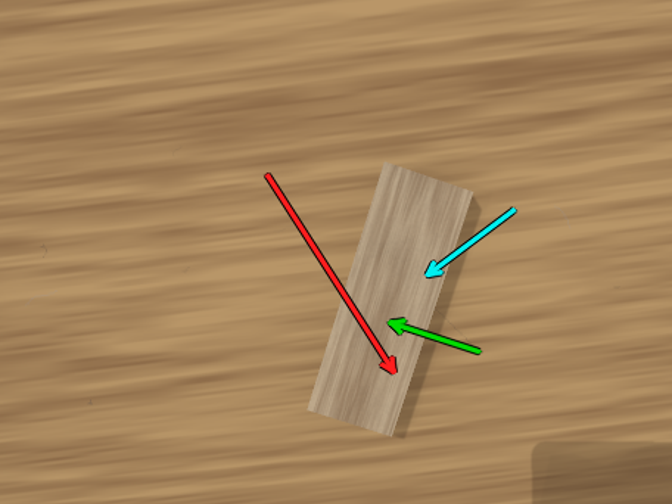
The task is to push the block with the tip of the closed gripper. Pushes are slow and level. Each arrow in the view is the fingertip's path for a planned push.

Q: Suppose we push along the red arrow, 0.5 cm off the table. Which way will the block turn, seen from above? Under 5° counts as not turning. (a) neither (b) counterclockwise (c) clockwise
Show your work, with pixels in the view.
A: The push goes from [267, 175] to [393, 371].
In the view, it goes mostly down.
The center of mass is at [389, 300].
The push's line passes left of the center of mass.
Pushing down, left of the center of mass, turns it counterclockwise.
Answer: b
